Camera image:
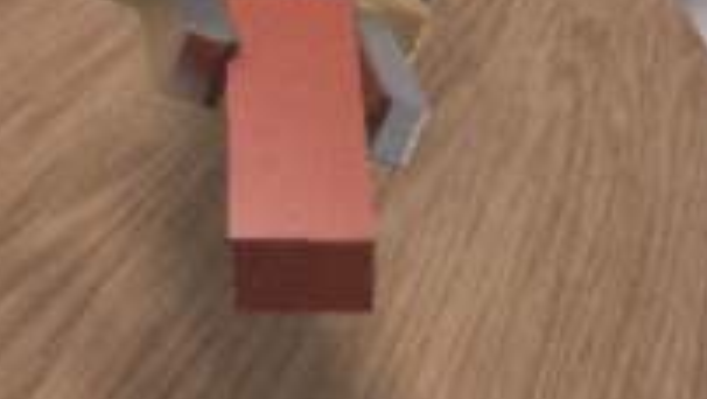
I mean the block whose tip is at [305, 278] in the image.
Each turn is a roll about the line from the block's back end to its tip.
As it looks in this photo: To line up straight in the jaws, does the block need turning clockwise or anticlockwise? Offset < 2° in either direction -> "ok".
Clockwise
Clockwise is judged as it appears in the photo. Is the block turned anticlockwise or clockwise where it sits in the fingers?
Anticlockwise
